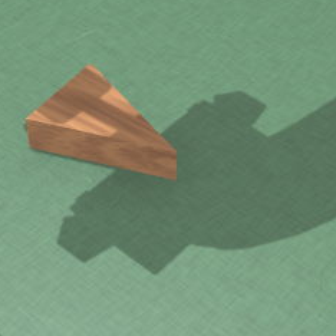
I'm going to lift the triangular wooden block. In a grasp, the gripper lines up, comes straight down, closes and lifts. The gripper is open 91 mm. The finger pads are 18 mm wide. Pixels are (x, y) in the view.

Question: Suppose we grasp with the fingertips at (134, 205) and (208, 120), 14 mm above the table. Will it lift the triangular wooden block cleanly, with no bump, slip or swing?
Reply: Yes
